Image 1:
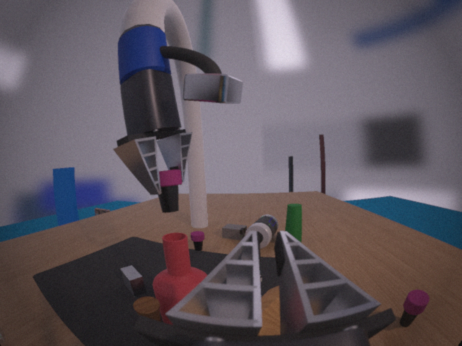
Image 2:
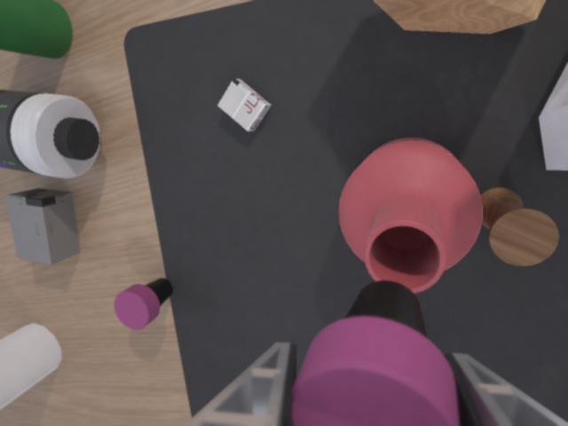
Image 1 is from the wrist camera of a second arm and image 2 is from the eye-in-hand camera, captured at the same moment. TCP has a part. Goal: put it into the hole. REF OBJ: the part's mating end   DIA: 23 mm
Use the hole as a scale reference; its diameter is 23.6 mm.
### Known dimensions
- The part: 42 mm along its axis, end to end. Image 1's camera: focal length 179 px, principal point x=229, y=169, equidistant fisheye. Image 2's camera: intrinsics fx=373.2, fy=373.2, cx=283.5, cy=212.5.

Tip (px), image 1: x=170, y=211
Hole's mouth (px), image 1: x=174, y=236
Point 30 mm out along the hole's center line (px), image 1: x=172, y=209
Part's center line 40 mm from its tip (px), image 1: x=166, y=173
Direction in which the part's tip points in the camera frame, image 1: [0.11, 0.99, -0.05]
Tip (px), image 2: x=387, y=307
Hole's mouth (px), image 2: x=403, y=258
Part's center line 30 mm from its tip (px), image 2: x=375, y=386
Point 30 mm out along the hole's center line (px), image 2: x=400, y=297
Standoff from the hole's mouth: 26.7 mm
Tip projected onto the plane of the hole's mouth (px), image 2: x=392, y=271
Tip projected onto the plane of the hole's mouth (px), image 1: x=172, y=234

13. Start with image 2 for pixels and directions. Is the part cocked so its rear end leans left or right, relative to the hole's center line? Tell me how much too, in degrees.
Left, 1 deg

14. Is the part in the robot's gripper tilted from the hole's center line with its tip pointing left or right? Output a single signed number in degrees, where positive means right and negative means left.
+1

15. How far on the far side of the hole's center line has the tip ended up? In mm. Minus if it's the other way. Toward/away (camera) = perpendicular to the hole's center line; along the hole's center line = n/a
+5.3

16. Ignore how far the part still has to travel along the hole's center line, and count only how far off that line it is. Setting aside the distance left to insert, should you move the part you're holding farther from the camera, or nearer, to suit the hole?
Nearer

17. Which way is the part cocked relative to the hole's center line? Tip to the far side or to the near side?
Near side
